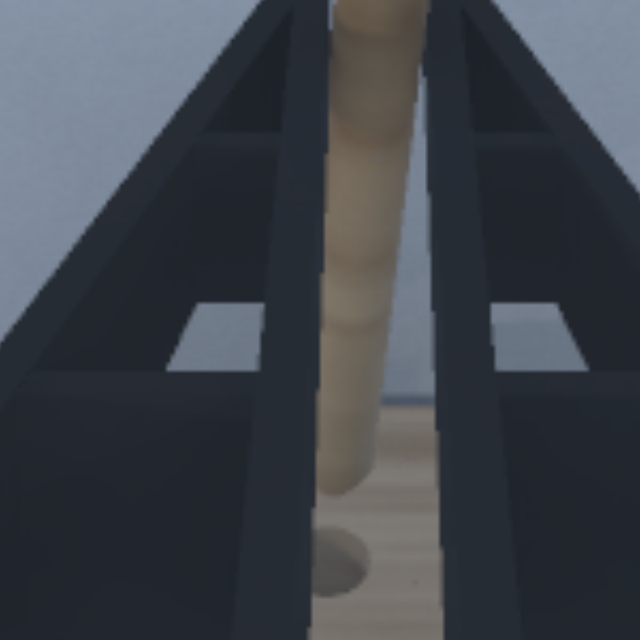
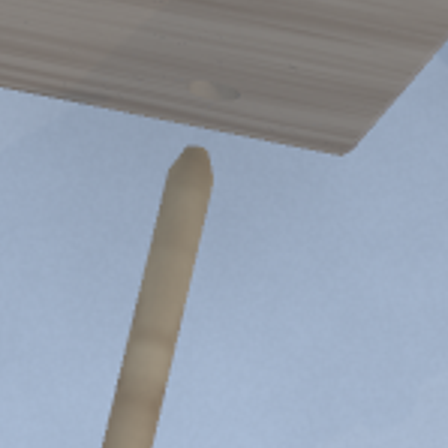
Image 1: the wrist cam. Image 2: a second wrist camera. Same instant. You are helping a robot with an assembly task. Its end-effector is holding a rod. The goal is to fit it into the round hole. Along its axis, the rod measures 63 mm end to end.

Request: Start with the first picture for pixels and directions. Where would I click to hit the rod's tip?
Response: (333, 479)

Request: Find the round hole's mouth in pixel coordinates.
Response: (327, 561)

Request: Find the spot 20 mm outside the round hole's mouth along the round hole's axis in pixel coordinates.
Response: (324, 367)

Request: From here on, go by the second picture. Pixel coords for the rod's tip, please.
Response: (196, 151)

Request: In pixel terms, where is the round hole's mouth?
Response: (213, 91)

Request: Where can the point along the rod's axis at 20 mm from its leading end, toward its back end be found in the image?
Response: (157, 320)

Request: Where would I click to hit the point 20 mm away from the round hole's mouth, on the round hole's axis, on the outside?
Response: (181, 270)

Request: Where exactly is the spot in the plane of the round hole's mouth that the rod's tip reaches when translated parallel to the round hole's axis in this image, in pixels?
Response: (206, 95)

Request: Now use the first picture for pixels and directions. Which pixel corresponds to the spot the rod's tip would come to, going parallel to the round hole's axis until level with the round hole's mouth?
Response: (334, 537)

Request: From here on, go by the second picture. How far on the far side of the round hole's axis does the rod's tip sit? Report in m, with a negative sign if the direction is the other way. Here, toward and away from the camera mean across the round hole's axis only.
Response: 0.0019

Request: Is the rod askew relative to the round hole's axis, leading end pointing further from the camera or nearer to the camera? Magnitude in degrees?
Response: 9 degrees further

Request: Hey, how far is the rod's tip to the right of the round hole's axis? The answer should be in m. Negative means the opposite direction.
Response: -0.0006

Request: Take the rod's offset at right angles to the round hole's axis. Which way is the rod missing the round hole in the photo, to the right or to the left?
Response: It's missing it to the left.

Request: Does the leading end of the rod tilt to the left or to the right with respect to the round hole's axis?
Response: right

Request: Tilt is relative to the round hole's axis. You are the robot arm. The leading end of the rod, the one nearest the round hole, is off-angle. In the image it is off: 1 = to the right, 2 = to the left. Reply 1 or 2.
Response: 1
